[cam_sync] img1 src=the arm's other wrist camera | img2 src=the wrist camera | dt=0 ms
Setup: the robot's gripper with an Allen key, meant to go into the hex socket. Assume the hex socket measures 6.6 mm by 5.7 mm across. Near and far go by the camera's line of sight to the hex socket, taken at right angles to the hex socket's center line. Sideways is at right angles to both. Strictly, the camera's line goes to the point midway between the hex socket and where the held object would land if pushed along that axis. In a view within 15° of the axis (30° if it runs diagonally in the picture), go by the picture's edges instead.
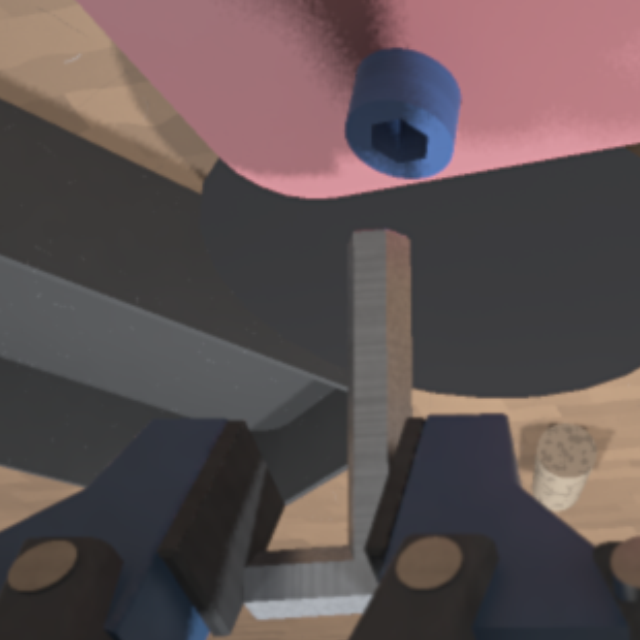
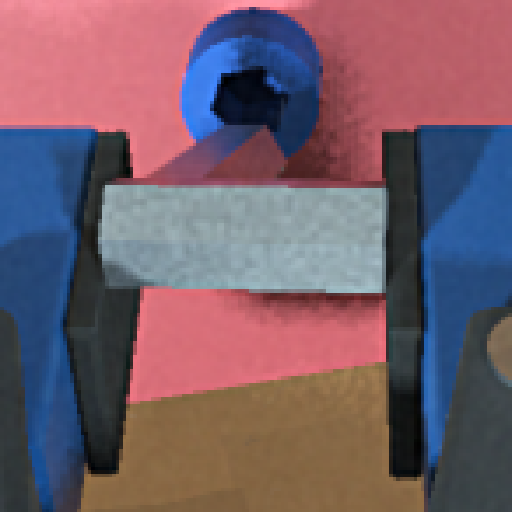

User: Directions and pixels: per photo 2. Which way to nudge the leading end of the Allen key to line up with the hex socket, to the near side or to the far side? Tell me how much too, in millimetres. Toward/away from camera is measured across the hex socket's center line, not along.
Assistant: Far side, 0.4 mm
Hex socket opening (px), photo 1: (399, 141)
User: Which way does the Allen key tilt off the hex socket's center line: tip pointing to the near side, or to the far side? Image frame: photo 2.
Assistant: Far side
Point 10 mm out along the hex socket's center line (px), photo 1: (386, 215)
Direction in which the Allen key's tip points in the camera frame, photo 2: [0.15, 0.03, 0.99]
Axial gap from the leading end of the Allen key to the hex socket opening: 12.6 mm
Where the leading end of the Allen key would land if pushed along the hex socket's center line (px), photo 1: (396, 144)
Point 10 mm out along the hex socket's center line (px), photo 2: (241, 151)
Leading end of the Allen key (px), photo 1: (378, 238)
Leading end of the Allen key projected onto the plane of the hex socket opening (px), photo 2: (255, 99)
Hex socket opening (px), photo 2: (249, 102)
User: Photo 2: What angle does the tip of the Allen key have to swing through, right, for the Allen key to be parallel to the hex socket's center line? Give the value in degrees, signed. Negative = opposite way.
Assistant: -6
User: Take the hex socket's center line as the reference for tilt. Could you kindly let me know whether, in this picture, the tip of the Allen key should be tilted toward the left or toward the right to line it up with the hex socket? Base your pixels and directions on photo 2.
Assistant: The tip should be tilted toward the left.
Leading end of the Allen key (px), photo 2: (245, 161)
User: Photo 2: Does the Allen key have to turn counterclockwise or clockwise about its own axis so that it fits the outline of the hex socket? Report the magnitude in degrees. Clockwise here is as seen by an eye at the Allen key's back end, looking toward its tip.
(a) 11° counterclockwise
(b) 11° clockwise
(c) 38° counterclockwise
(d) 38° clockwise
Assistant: a
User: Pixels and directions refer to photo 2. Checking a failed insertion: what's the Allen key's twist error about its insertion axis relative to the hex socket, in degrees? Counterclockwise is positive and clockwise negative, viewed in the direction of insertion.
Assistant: -11°
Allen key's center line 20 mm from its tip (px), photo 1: (380, 437)
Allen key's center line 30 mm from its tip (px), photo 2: (177, 223)
